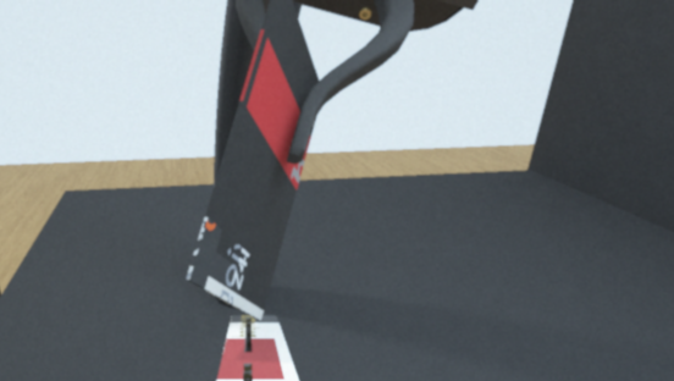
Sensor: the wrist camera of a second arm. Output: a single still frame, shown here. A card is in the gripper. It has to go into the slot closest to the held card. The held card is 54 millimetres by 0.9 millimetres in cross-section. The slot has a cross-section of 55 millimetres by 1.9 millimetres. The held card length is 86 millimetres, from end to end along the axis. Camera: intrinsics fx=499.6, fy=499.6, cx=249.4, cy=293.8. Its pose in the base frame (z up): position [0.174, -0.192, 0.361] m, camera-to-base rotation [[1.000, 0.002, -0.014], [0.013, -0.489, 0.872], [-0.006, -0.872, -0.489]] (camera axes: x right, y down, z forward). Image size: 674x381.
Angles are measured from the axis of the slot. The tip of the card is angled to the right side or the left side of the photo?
It is angled to the left side.

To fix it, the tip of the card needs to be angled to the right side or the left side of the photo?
It needs to be angled to the right side.

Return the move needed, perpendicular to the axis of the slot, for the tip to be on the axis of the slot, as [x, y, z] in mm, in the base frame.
[5.3, 3.9, -1.7]

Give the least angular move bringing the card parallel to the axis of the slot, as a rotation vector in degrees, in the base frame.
[14, -14, 6]

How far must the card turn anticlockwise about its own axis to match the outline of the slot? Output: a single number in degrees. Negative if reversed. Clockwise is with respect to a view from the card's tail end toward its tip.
22

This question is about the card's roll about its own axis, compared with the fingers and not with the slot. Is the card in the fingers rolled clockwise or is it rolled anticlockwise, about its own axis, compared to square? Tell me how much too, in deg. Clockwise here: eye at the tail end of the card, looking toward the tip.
clockwise, 22 degrees

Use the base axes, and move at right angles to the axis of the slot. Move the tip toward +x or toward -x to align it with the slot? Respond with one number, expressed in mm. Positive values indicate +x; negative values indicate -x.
5.3

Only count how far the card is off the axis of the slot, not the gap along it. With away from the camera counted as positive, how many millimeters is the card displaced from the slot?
-4.0 mm

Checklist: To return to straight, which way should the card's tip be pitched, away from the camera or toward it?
The tip should be pitched 14° away from the camera.

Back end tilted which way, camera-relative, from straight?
Away from the camera.
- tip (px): (229, 303)
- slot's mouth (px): (248, 331)
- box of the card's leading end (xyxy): [188, 281, 259, 320]
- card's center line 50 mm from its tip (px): (274, 145)
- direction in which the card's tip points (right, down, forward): [-0.27, 0.95, -0.14]
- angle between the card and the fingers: 13 degrees
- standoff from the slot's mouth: 8.9 mm
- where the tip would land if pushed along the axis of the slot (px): (229, 334)
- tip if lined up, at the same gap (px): (248, 302)
